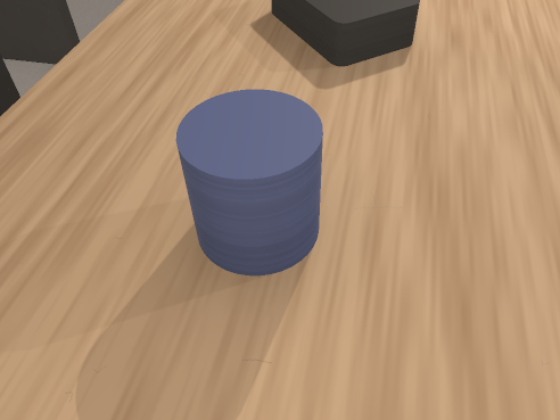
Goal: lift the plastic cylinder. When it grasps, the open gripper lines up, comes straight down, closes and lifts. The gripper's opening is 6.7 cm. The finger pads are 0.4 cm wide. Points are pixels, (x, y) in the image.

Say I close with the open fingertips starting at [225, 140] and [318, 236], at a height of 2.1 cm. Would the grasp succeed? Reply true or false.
true
